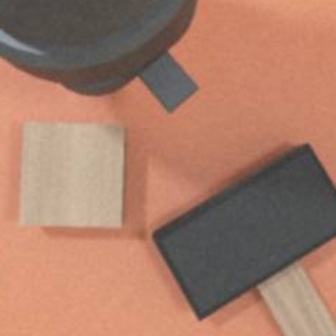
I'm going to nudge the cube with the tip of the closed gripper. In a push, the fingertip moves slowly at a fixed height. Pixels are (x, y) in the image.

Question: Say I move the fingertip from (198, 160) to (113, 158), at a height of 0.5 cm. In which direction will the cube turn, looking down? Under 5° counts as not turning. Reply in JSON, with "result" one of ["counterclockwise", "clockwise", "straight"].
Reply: {"result": "counterclockwise"}
